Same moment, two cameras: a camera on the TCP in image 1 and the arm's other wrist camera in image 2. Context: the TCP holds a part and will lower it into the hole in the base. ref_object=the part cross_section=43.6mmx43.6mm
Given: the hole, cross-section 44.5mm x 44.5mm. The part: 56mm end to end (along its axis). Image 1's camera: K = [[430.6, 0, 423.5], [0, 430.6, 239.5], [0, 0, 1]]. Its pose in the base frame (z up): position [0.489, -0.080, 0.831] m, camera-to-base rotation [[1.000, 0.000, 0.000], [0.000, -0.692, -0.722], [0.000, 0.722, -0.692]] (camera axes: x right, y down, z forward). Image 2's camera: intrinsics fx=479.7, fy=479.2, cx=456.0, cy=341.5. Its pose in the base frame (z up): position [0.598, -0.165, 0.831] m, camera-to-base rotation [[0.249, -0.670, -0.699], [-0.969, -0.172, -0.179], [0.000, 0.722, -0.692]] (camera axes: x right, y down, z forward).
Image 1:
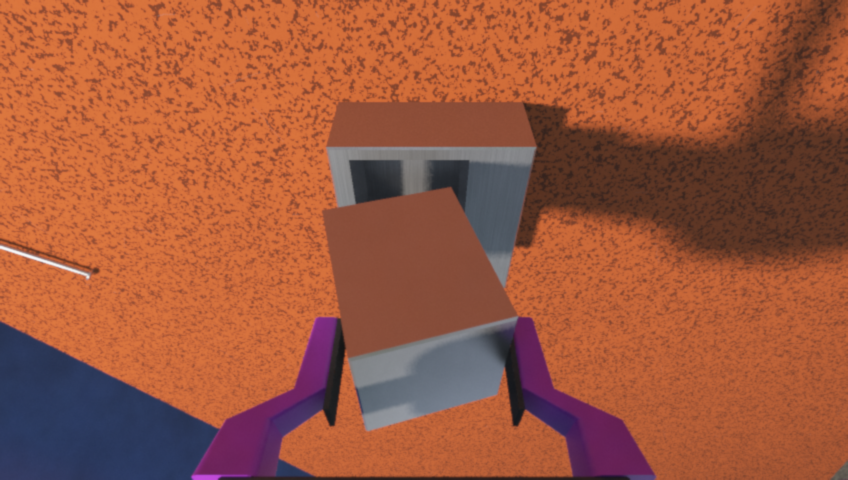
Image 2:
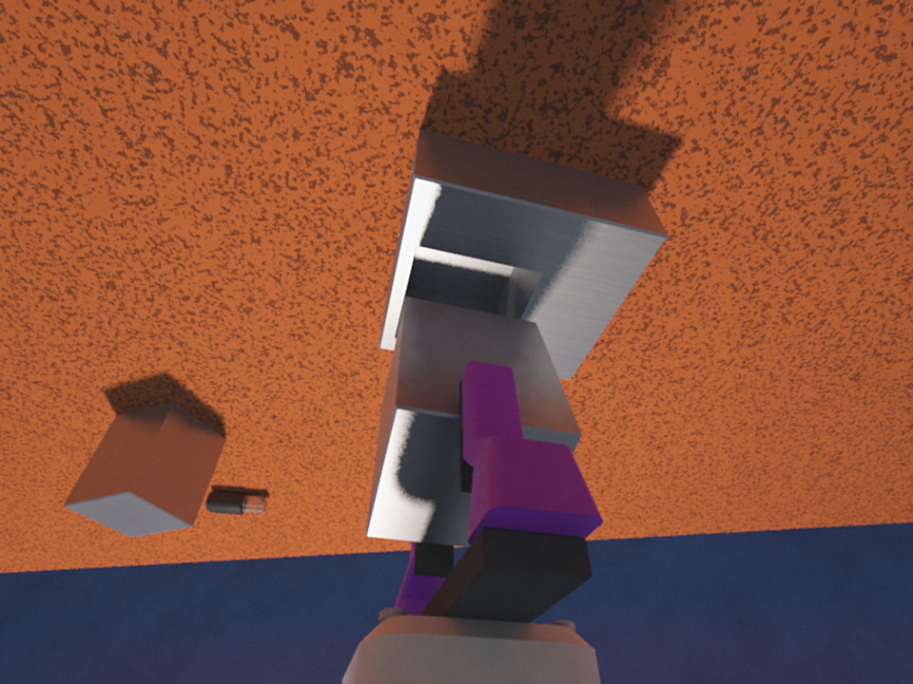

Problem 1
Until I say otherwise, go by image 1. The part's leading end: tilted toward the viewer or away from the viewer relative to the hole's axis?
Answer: away

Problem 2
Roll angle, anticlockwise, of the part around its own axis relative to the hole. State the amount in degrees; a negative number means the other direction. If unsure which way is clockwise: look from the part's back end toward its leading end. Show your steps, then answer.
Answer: Across its leading end, its midline runs from (333, 254) to (446, 232)
Matched to the hole, that would run from (333, 254) to (446, 232)
So it's rolled about 0°
Answer: 0

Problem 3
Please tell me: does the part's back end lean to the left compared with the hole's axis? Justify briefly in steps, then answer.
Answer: Leading end at (391, 243)
50 mm back along its center line: (429, 362)
If it were straight, that would be at (382, 369)
The difference has a component of 46.8 px to the right
At about 3.47 px/mm, that's 46.8 / 3.47 = 13.5 mm
Its back end leans asin(13.5 / 50) = 16° that way, so its leading end points to the left
Answer: no

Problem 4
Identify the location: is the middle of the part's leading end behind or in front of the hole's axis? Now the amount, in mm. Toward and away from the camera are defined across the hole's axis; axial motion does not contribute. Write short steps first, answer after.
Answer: Image 1: leading end at (391, 243), hole at (410, 205)
Image 2: leading end at (455, 364), hole at (463, 307)
Let g be the gap along the axis, d the offset away from image 1's camera, and s the offset to the right in image 1
s ≈ -6.6 mm
In image 1 it looks 14.1 mm out along the axis: 0.66 g + 0.75 d + 0.02 s = 14.1
In image 2 it looks -3.0 mm across the axis (right is positive): 0.94 d + 0.34 s = -3.0
Solving: g = 22.5 mm, d = -0.8 mm
Answer: in front, 0.8 mm

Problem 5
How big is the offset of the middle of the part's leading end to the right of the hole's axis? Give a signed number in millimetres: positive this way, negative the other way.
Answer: -6.6
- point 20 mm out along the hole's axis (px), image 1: (409, 240)
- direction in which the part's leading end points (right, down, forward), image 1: [-0.27, -0.68, 0.68]
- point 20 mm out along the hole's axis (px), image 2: (464, 347)
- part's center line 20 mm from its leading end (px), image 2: (459, 399)
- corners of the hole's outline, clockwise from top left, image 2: (415, 246), (542, 273), (502, 357), (394, 338)
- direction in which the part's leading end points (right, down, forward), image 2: [-0.05, -0.51, 0.86]
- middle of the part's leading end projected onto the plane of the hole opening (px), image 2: (455, 319)
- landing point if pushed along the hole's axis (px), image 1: (394, 202)
